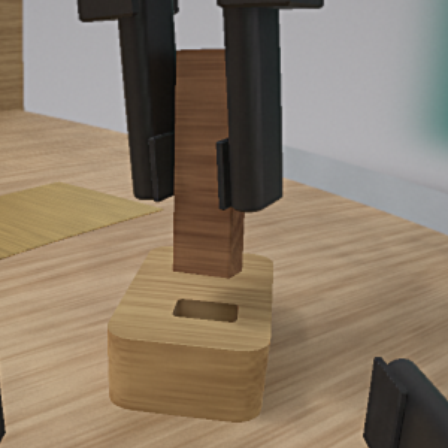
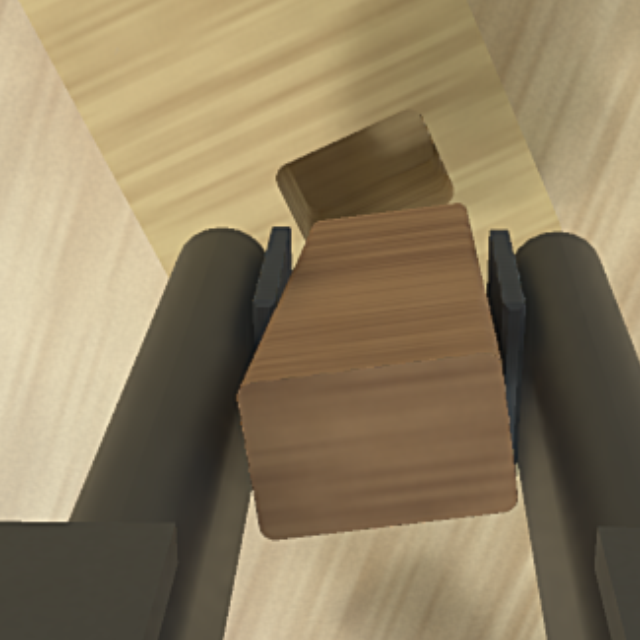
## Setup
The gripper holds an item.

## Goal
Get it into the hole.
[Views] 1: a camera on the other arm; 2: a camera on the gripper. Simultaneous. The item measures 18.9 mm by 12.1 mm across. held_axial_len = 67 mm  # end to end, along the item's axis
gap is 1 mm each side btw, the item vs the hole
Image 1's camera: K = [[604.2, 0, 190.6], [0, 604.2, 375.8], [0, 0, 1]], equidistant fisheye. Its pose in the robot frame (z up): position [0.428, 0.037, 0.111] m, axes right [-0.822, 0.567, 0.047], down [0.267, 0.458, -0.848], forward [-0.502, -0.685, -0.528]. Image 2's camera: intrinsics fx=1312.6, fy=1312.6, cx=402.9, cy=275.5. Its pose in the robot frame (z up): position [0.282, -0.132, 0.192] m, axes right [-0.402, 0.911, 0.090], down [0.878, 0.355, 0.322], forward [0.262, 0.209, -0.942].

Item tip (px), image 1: (207, 270)
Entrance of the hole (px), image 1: (206, 310)
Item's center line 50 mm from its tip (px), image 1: (212, 107)
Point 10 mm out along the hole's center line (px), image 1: (208, 282)
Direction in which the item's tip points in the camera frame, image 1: [-0.02, 0.92, 0.39]
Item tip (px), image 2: (394, 260)
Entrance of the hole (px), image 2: (365, 185)
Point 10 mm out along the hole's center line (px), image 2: (370, 205)
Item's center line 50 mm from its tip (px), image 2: (384, 380)
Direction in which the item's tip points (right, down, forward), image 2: [0.01, -0.21, 0.98]
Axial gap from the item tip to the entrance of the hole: 16.2 mm
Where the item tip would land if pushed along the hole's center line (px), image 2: (384, 222)
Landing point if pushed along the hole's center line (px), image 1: (204, 317)
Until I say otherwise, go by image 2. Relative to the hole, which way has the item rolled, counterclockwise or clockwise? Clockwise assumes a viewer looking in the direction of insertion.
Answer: Clockwise
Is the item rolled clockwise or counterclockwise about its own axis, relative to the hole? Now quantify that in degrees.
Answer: Clockwise, 16 degrees
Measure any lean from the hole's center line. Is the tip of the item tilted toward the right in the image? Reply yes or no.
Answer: yes
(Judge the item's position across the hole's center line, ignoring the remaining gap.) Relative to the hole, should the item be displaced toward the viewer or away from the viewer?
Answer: Toward the viewer
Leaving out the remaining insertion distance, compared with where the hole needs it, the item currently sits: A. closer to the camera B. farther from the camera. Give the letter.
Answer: B
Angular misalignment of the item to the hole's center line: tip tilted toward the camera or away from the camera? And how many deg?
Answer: Away, 8 degrees
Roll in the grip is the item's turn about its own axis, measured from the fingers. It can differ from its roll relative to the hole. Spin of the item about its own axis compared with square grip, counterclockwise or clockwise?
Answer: Counterclockwise
